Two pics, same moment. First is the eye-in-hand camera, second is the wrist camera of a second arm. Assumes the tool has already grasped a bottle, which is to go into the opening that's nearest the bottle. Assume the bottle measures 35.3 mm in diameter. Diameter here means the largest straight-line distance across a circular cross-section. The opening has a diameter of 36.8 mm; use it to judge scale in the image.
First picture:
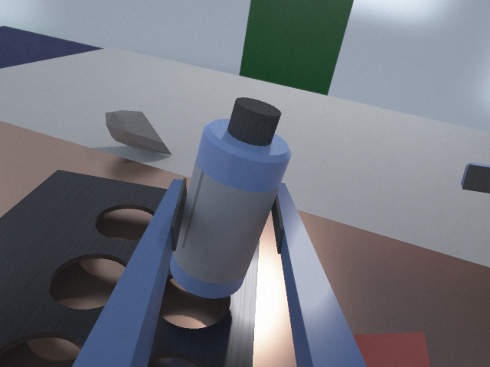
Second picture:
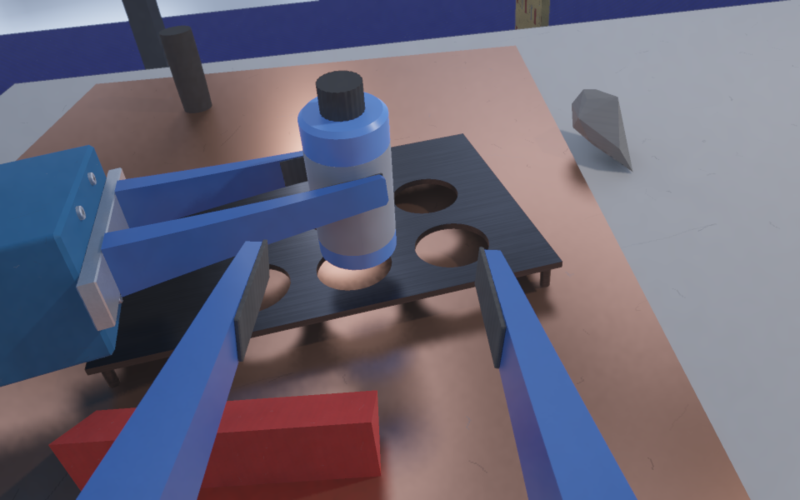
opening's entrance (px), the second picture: (354, 265)
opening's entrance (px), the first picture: (193, 296)

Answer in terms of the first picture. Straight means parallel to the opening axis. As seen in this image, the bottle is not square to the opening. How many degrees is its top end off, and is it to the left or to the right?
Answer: 7 degrees, to the right

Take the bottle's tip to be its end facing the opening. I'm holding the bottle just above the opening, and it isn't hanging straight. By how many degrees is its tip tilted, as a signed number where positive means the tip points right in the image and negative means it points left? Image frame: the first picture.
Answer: -7°
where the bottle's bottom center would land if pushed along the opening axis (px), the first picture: (203, 293)
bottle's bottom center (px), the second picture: (358, 246)
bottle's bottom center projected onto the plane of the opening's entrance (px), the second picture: (362, 269)
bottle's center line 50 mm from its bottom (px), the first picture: (234, 182)
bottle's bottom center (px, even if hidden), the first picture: (206, 272)
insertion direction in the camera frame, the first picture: [-0.16, 0.86, 0.48]

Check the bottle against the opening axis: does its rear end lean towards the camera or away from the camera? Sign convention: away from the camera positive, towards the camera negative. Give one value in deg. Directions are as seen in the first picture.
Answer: +1
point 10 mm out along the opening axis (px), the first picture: (195, 281)

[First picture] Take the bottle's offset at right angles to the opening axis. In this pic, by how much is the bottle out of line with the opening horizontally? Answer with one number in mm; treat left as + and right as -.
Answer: -4.7 mm

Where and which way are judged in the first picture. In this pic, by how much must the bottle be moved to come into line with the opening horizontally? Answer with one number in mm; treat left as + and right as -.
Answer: +4.7 mm

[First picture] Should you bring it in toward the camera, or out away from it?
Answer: In toward the camera

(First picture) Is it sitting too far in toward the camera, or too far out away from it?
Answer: Too far out away from it
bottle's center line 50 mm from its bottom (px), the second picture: (347, 156)
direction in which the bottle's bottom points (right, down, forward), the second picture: [0.04, 0.73, 0.68]

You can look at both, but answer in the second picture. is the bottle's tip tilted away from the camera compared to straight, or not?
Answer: yes

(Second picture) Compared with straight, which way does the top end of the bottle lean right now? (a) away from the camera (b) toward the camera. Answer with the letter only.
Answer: b
